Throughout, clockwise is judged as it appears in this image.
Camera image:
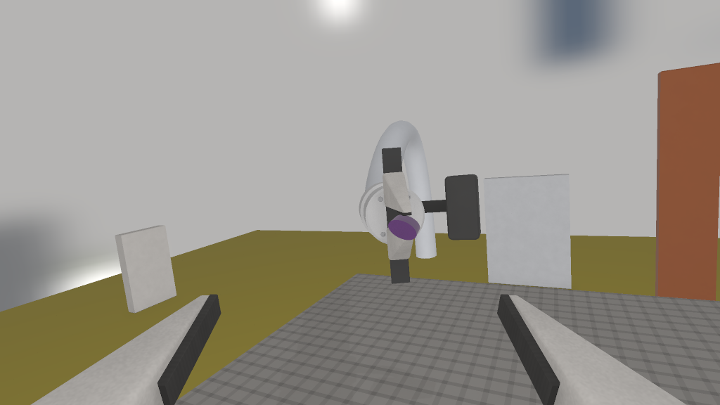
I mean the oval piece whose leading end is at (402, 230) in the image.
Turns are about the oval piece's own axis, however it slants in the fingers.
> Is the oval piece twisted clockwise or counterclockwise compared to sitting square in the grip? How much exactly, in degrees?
28 degrees clockwise
